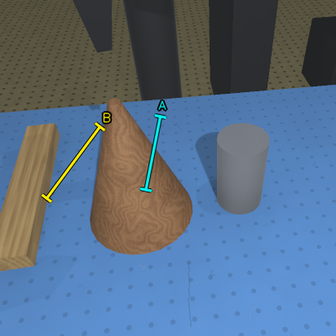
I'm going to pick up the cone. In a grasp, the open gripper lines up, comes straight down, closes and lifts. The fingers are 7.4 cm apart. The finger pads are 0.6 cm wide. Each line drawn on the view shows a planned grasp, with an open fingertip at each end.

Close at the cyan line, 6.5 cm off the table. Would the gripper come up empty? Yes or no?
Yes
